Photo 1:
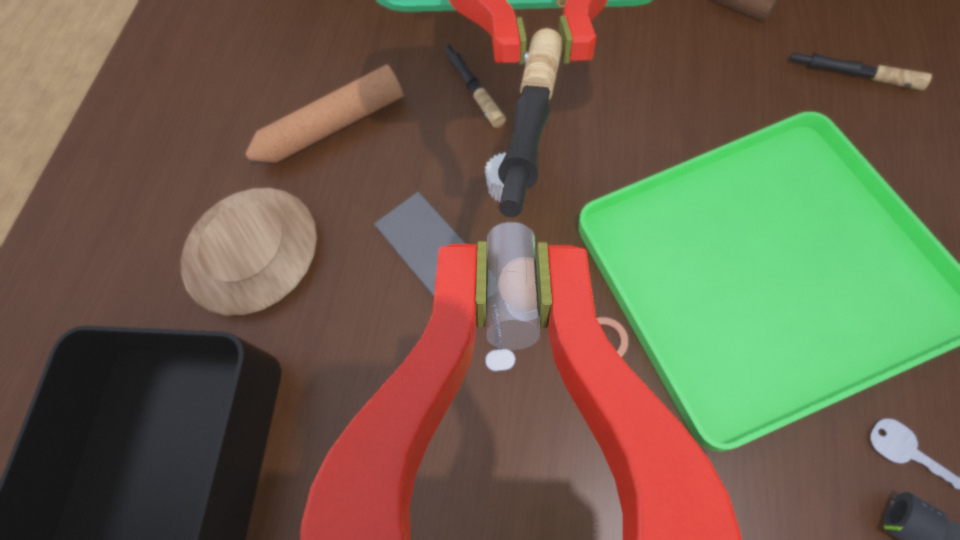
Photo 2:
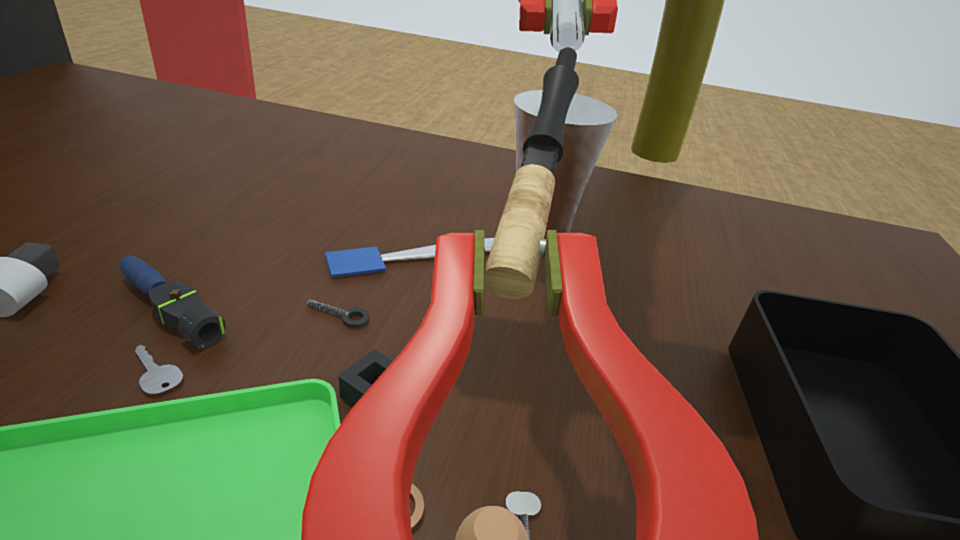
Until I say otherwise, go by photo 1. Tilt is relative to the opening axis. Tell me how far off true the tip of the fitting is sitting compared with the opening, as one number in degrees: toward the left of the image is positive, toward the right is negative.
9°
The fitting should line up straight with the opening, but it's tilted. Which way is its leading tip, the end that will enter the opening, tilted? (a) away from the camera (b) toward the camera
b
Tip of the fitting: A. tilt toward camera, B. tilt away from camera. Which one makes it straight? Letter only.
B
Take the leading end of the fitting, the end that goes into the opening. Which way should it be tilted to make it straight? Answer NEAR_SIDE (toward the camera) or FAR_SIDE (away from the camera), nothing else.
FAR_SIDE
